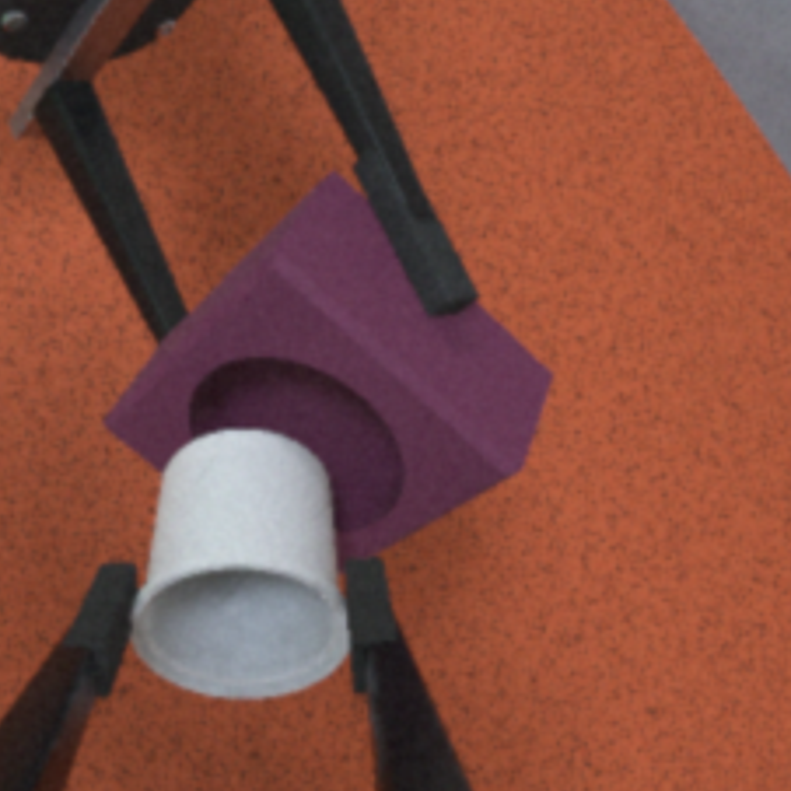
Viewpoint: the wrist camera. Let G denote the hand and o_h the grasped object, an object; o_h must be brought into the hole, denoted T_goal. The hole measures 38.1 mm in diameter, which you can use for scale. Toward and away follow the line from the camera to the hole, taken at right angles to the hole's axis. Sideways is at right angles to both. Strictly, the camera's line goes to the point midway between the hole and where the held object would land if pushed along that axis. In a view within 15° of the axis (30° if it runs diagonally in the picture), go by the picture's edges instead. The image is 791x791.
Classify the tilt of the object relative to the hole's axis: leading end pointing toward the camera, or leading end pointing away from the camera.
Away
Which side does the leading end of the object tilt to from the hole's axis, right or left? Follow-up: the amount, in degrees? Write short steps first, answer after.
Leading end at (245, 491)
20 mm back along its center line: (242, 586)
If it were straight, that would be at (194, 580)
The difference has a component of 44.2 px right
At about 6.57 px/mm, that's 44.2 / 6.57 = 6.7 mm
Its rear end leans asin(6.7 / 20) = 20° that way, so its leading end points left
Final answer: Left, 20 deg
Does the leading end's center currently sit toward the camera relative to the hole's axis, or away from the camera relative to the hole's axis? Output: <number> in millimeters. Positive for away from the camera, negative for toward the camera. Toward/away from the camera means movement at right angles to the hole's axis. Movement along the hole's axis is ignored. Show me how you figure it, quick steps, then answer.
Leading end at (245, 491), hole at (293, 449)
Gap along the axis ≈ 7.7 mm
Pushed straight in, it lands at (263, 461)
Its miss has a component of 24.4 px away from the camera
Scale that way ≈ 3.95 px/mm
Offset = 24.4 / 3.95 = 6.2 mm
Final answer: +6.2
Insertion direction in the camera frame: [0.36, -0.68, 0.64]
